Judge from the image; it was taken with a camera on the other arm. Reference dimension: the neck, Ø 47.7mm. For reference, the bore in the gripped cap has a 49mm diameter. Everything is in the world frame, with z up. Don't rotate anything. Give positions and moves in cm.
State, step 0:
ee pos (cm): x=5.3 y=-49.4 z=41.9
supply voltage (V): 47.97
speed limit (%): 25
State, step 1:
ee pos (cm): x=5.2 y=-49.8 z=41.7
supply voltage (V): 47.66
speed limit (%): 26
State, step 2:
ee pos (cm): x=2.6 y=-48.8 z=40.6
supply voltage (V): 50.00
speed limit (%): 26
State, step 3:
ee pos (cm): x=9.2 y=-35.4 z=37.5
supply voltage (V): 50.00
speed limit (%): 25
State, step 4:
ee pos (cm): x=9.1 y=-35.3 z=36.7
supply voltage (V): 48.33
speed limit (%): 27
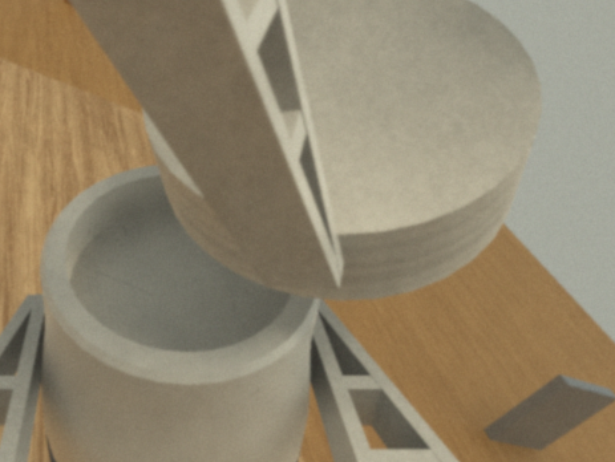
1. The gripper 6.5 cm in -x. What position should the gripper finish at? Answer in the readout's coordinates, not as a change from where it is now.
x=2.6 y=-35.3 z=36.7
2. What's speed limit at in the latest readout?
27%
